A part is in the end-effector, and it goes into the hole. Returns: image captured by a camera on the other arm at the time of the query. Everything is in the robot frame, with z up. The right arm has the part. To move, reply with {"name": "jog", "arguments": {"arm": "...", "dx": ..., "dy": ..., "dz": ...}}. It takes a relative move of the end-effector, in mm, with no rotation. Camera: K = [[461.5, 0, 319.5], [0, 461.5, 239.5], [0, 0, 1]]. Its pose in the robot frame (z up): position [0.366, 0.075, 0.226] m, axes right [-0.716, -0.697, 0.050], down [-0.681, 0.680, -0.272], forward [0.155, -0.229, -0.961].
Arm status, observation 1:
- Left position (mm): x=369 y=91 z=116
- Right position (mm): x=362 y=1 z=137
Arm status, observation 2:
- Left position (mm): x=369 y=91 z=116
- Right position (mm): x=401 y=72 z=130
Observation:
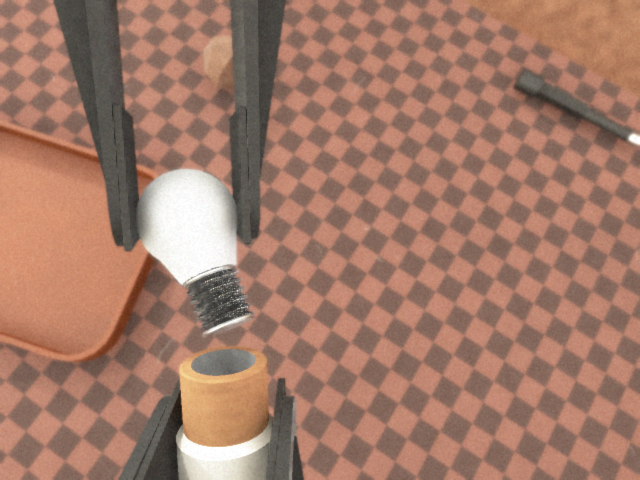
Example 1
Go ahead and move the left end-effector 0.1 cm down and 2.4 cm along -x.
{"name": "jog", "arguments": {"arm": "left", "dx": -24, "dy": 0, "dz": -1}}
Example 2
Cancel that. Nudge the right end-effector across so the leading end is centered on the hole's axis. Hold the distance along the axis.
{"name": "jog", "arguments": {"arm": "right", "dx": -1, "dy": 2, "dz": 5}}
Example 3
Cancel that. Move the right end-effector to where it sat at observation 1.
{"name": "jog", "arguments": {"arm": "right", "dx": -39, "dy": -71, "dz": 7}}
